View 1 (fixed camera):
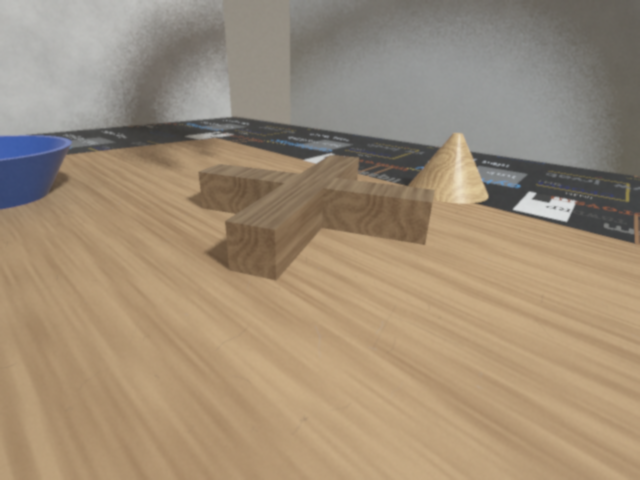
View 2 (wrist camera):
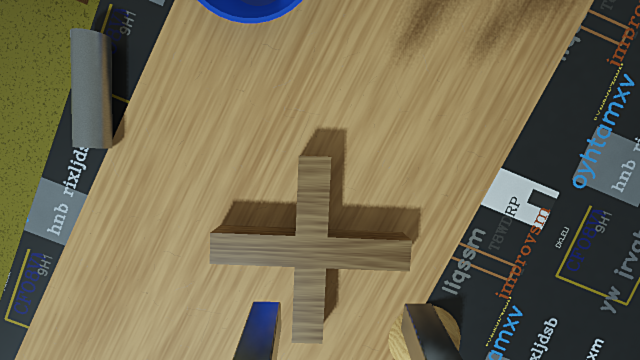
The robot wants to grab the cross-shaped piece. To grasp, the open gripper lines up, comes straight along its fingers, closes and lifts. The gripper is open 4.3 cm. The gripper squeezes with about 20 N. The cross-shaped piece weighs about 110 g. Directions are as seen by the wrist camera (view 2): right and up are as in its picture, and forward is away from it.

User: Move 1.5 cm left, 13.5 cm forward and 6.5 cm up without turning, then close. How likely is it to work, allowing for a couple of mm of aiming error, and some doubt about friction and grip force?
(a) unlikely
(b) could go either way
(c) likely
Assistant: c

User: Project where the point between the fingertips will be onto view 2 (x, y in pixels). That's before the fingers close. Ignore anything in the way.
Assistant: [310, 159]

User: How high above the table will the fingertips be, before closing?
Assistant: 1.2 cm
